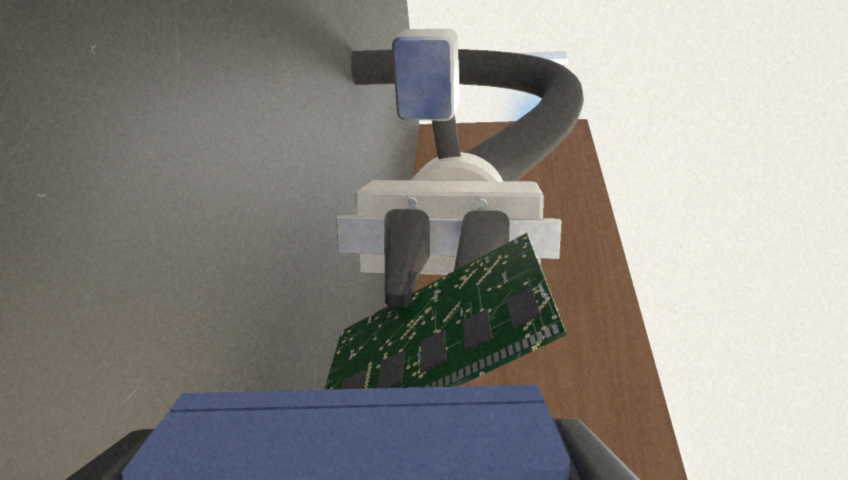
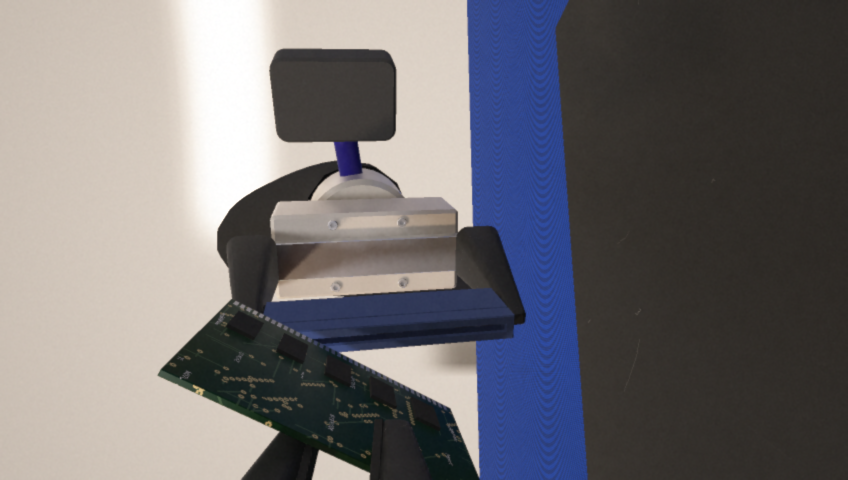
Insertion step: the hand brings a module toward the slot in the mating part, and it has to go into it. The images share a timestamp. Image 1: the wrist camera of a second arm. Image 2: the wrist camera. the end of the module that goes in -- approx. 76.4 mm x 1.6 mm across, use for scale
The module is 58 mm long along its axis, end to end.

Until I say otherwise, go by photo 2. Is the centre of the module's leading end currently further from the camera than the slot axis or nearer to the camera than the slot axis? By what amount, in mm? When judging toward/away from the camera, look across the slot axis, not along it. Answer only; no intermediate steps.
Further, 0.8 mm
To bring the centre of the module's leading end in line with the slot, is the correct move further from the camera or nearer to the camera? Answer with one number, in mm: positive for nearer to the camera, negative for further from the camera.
0.8
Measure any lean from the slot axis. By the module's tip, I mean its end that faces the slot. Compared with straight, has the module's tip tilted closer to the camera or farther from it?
Farther from the camera.
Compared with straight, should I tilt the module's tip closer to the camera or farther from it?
Closer to the camera.
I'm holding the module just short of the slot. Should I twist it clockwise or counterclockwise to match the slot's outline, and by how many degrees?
Counterclockwise, 31 degrees.
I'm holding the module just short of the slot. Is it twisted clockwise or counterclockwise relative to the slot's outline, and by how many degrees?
Clockwise, 31 degrees.
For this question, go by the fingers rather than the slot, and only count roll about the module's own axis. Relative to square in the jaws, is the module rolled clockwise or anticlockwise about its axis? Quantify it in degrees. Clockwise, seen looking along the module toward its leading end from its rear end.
Clockwise, 30 degrees
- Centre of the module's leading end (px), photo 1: [427, 398]
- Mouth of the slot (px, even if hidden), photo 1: [362, 403]
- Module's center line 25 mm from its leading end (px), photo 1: [429, 340]
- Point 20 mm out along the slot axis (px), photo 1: [369, 362]
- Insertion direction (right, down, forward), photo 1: [0.03, 0.28, -0.96]
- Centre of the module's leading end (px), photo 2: [344, 357]
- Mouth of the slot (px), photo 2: [392, 336]
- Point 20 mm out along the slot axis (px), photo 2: [400, 366]
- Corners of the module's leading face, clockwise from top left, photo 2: [236, 301], [445, 405], [443, 409], [234, 305]
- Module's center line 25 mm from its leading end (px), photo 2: [342, 389]
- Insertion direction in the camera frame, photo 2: [-0.19, -0.26, 0.95]
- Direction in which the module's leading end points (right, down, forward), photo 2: [-0.14, -0.12, 0.98]
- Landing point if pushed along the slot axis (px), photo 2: [343, 348]
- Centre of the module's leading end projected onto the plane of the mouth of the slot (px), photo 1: [428, 412]
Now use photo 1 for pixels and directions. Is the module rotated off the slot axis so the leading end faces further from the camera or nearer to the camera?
Further
